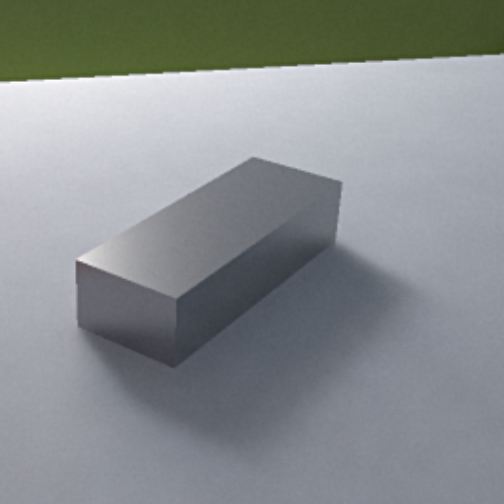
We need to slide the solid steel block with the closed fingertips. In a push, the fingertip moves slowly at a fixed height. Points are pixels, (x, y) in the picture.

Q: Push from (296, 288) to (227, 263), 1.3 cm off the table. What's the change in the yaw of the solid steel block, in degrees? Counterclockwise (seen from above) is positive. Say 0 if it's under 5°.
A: 0
